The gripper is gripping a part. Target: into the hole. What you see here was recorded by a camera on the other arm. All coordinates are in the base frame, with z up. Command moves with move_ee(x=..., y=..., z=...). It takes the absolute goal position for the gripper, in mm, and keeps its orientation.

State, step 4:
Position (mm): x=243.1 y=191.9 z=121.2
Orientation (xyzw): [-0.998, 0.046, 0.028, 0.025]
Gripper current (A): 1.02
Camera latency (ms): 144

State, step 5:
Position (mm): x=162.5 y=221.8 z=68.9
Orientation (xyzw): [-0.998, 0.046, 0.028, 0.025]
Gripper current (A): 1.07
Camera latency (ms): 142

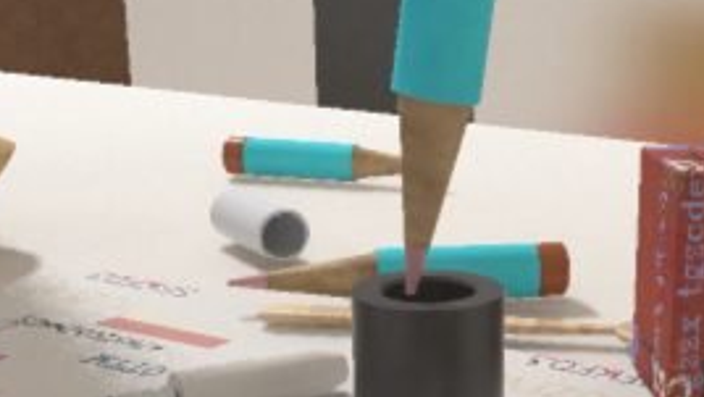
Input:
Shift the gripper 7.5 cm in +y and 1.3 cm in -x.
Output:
move_ee(x=149.5, y=296.8, z=68.9)

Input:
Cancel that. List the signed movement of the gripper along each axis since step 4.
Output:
x=-80.6 y=29.9 z=-52.3

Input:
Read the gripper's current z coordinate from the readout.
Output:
68.9 mm
